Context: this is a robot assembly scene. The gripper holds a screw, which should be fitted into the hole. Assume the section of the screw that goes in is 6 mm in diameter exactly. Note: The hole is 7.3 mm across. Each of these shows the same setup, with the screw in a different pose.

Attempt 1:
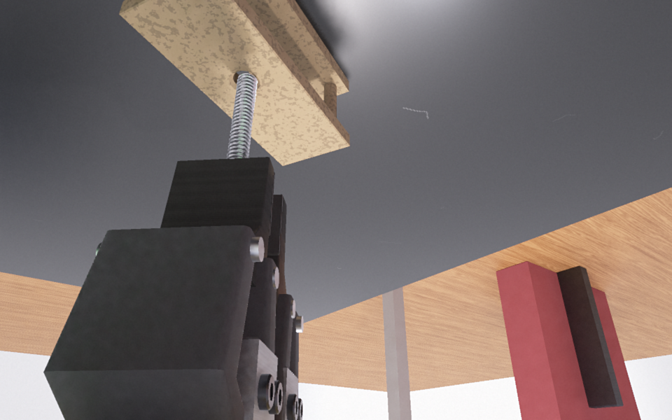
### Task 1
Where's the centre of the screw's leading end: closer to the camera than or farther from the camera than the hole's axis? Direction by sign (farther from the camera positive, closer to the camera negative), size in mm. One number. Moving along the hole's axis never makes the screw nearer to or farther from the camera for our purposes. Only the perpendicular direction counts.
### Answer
-2

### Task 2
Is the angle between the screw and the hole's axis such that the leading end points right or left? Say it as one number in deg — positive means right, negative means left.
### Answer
0

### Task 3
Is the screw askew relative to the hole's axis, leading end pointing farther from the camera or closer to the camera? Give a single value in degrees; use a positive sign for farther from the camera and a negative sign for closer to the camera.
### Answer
0

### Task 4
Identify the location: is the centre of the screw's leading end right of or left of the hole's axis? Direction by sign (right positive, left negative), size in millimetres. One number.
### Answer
1
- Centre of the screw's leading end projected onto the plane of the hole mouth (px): (247, 79)
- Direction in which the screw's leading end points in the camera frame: [0.00, -0.88, 0.48]

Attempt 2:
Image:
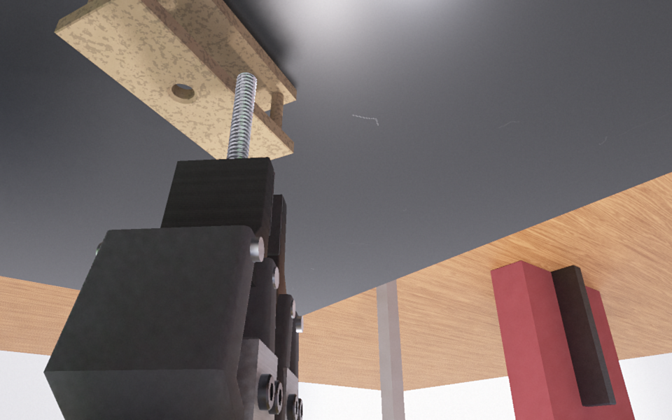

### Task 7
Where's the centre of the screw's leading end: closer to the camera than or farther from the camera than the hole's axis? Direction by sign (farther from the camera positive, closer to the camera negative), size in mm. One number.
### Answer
-16

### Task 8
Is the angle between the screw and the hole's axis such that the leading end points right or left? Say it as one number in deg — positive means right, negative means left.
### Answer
0

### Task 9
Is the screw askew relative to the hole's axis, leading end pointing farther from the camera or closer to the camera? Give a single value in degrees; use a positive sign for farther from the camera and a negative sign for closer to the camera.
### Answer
0

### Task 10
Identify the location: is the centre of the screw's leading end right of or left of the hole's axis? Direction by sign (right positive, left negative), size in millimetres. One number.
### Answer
18
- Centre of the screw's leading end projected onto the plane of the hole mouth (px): (247, 73)
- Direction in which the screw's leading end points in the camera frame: [0.00, -0.88, 0.47]

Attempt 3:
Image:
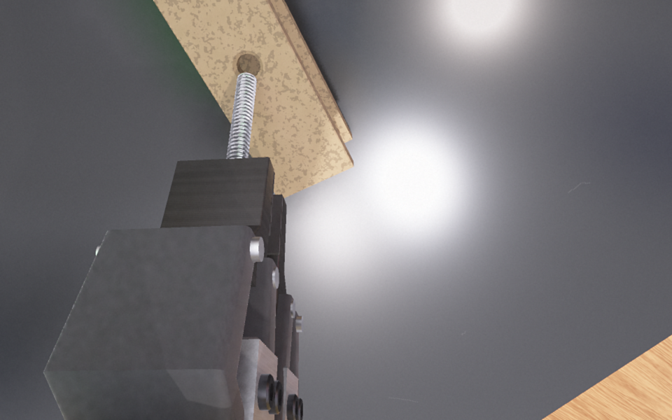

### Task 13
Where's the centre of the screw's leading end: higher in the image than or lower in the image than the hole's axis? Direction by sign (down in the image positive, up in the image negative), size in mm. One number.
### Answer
3

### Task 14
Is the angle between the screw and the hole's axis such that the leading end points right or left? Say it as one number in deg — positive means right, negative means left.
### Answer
-1

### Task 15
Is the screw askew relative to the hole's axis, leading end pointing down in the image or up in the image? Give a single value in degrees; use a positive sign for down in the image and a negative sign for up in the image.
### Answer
-33
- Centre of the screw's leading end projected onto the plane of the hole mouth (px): (248, 76)
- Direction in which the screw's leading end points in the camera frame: [0.00, -0.88, 0.47]

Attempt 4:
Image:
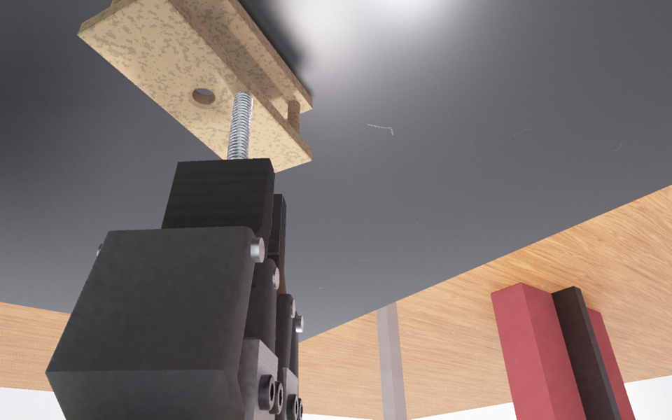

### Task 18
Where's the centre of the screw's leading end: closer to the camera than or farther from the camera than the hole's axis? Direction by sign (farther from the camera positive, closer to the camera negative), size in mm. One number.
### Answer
-4

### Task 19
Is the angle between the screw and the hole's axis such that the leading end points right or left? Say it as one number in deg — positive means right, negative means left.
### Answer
0

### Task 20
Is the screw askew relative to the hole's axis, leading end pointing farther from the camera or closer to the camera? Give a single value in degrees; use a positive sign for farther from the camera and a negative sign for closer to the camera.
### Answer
8

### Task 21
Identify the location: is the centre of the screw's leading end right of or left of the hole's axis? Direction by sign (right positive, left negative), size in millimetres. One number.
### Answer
12
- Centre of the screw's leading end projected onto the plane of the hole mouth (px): (243, 97)
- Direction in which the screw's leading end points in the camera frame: [-0.06, -0.77, 0.63]

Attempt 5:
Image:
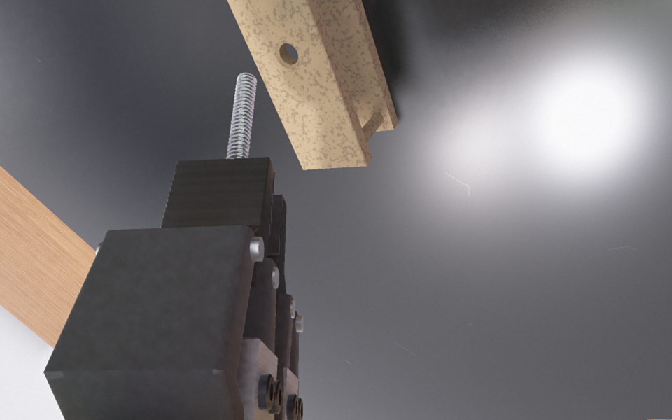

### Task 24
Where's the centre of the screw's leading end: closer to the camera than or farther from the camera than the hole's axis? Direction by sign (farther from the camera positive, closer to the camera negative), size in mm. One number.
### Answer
2

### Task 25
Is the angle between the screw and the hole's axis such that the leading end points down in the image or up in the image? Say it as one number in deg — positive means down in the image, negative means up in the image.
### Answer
-31

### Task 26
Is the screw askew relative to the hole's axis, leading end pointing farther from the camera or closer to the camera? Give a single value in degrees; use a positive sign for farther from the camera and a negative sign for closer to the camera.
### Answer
8

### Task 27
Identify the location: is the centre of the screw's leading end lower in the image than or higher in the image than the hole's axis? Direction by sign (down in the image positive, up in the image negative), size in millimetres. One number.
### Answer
-2
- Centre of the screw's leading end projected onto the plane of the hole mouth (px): (280, 53)
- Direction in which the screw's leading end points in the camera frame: [0.00, -0.88, 0.47]

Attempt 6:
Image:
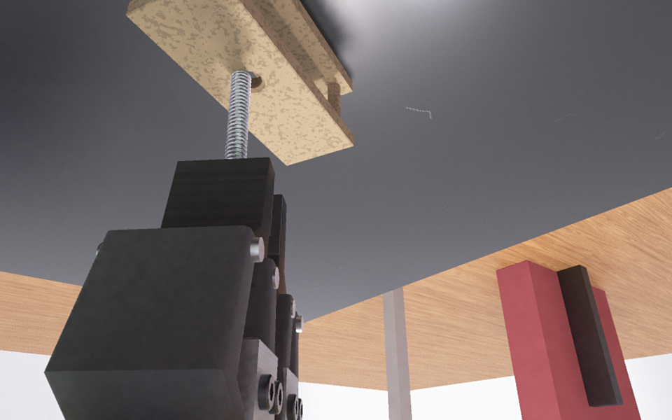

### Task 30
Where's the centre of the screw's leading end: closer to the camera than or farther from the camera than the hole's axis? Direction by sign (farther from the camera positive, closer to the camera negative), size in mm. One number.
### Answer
-2

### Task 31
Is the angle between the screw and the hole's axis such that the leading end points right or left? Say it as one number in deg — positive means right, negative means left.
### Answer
-3

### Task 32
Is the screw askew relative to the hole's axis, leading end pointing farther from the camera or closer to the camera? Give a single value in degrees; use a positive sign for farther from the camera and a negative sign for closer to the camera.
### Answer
-1

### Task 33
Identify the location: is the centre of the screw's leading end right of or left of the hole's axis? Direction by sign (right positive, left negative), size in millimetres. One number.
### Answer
-3
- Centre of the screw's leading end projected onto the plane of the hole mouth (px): (241, 75)
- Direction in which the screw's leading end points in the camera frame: [-0.04, -0.89, 0.45]

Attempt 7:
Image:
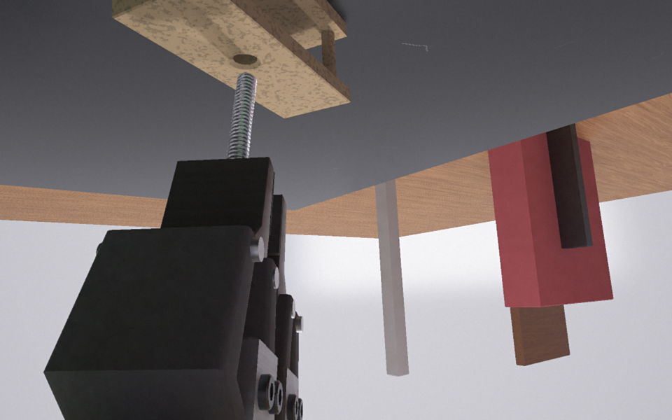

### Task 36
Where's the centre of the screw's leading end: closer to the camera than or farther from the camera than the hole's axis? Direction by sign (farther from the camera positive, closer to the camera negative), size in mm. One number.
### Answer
2

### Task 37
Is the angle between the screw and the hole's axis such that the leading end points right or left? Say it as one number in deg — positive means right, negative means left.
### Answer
6

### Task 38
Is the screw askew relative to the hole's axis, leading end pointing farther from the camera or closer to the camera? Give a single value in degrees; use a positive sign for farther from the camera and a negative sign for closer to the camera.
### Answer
17

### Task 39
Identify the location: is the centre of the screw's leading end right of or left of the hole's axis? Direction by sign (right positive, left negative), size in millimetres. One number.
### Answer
1
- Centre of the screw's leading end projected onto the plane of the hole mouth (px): (246, 65)
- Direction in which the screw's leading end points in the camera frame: [0.00, -0.88, 0.47]

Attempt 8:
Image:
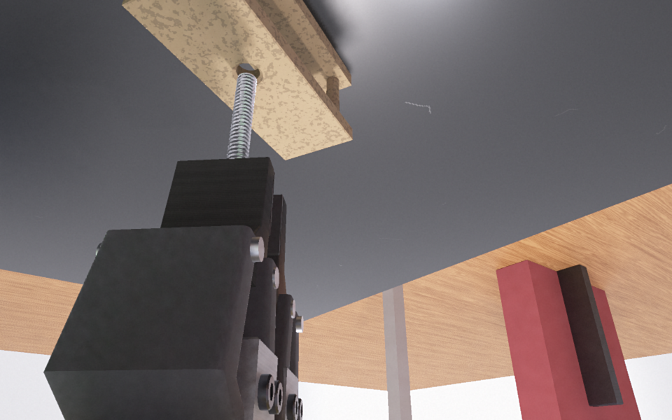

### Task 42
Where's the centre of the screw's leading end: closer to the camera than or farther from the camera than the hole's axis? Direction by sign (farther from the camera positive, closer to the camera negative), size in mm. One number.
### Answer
0

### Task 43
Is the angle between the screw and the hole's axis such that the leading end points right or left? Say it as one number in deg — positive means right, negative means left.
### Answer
0

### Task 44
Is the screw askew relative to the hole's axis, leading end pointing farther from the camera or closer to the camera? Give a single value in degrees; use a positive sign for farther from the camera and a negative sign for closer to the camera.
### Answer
0

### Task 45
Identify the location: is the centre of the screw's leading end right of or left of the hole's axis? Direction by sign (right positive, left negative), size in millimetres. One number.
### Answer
0
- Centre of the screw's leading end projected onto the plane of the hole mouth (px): (247, 74)
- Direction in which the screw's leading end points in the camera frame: [0.00, -0.88, 0.47]
